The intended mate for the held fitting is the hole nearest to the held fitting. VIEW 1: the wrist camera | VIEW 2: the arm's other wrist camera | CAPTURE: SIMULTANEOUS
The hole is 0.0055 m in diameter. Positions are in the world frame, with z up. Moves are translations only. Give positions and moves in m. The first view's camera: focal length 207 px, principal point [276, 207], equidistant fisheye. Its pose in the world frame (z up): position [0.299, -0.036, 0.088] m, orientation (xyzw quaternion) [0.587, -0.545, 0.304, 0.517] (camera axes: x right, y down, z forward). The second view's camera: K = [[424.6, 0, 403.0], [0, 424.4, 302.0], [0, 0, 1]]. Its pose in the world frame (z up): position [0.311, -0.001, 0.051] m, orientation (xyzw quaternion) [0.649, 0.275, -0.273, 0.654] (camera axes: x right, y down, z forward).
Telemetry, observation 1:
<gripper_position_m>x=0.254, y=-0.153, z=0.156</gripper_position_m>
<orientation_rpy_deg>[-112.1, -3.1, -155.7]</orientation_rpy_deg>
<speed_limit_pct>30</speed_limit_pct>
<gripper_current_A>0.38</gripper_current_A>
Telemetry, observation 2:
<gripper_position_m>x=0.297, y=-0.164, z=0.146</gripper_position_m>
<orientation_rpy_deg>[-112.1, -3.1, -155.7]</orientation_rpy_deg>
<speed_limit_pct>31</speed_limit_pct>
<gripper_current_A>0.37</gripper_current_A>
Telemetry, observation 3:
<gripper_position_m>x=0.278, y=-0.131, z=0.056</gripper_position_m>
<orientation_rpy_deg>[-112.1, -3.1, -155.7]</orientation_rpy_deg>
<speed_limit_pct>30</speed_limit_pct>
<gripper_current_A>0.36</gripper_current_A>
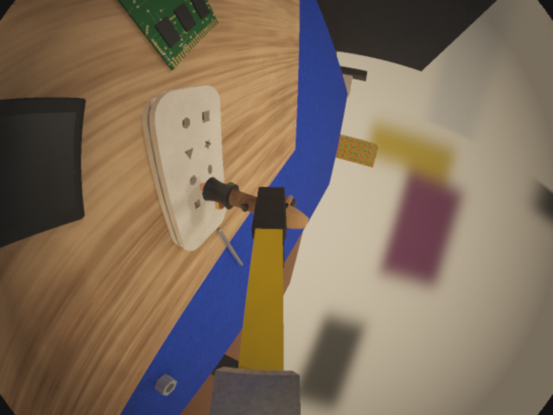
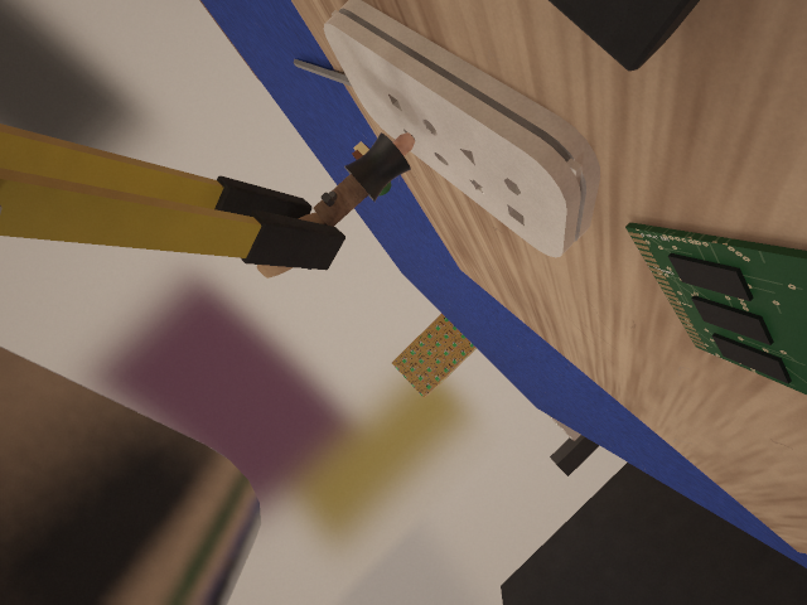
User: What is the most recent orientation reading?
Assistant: [-112.1, -3.1, -155.7]

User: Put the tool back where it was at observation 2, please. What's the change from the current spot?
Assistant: x=0.019, y=-0.033, z=0.090
